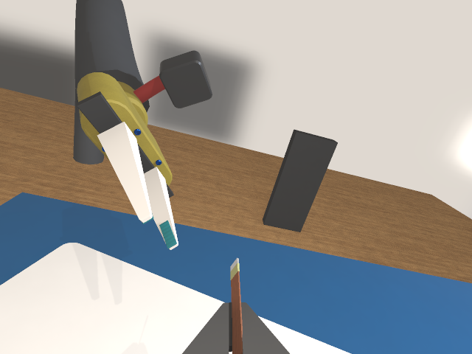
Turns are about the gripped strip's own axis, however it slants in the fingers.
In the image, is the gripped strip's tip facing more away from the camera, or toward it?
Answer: Away

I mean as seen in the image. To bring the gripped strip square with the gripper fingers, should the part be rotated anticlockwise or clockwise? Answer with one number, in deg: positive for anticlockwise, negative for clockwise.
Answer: 30

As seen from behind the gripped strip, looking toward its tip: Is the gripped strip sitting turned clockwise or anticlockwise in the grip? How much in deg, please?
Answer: 30° clockwise

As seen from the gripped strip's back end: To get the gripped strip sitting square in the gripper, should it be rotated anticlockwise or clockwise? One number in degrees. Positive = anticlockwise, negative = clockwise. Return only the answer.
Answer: 30
